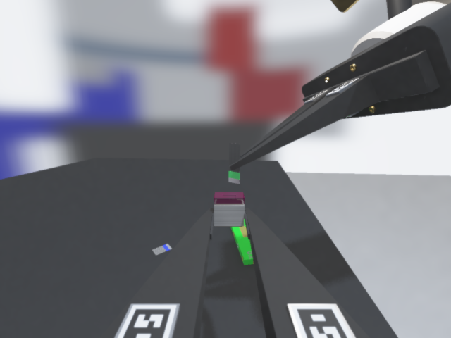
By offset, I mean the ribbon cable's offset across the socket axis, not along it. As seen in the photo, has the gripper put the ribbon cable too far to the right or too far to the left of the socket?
It has put it too far to the right.
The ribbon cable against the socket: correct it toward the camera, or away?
toward the camera
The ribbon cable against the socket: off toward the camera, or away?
away
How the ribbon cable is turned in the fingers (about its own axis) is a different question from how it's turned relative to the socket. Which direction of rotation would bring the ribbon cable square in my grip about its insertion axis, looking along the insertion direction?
Counterclockwise
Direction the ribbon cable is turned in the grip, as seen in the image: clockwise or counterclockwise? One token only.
clockwise
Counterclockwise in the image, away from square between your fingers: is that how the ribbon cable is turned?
No
